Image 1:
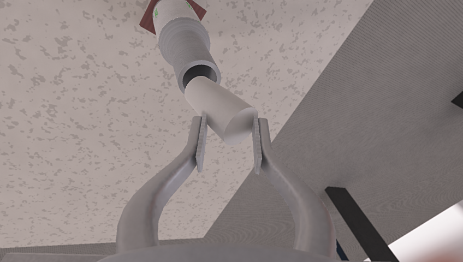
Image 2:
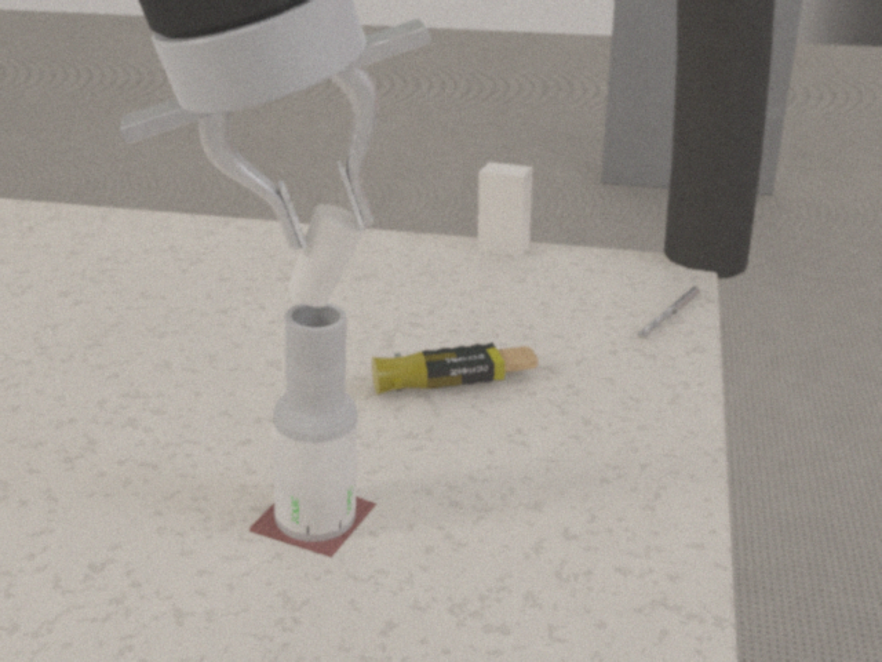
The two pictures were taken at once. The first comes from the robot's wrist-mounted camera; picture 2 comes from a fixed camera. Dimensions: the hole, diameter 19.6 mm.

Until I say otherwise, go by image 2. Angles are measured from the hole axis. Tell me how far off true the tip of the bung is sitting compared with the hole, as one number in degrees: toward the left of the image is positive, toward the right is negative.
21°
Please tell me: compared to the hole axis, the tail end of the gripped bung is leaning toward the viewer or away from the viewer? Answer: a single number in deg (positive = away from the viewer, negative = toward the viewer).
2
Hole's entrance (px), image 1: [200, 80]
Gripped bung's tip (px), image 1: [197, 90]
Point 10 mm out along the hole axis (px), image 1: [204, 90]
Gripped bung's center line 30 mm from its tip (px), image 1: [233, 120]
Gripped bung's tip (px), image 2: [307, 295]
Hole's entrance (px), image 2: [315, 315]
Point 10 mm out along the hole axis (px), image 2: [315, 293]
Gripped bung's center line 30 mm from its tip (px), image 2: [336, 230]
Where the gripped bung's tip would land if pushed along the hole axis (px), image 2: [307, 315]
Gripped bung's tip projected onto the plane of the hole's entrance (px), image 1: [194, 81]
